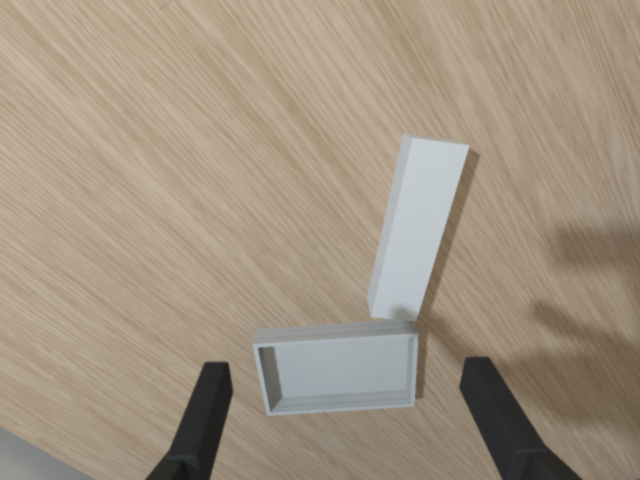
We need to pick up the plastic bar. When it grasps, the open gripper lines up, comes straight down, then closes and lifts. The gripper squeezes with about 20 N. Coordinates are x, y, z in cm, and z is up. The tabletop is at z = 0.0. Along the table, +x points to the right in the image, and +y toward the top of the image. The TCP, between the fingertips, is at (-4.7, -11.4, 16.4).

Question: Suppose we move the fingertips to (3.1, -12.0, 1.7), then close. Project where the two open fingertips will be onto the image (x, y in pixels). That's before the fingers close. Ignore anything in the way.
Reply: (372, 236) and (484, 234)

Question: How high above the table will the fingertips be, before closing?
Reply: 1.7 cm

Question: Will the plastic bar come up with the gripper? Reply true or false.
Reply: true

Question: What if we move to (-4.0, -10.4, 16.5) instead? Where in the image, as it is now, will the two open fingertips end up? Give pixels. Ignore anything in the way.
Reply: (244, 360) and (483, 356)

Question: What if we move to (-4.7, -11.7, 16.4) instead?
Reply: (232, 382) and (459, 378)

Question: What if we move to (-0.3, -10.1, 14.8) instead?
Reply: (343, 323) and (555, 319)

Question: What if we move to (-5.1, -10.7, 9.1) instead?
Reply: (252, 269) and (406, 266)

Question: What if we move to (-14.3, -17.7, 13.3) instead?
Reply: (78, 421) and (242, 418)

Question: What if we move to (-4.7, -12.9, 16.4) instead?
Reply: (235, 405) and (454, 401)

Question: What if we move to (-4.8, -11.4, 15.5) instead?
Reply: (234, 360) and (450, 356)

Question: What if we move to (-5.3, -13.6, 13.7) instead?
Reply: (236, 367) and (418, 364)
